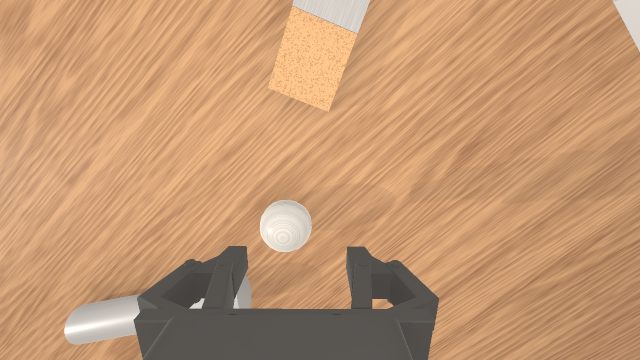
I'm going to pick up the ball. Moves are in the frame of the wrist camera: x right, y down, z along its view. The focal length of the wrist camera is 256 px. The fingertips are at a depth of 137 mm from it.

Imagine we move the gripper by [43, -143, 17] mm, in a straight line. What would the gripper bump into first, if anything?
The paintbrush

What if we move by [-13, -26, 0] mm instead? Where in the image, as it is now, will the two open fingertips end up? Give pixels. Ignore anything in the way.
[223, 207] and [322, 208]

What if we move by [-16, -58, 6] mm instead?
[221, 151] and [316, 152]
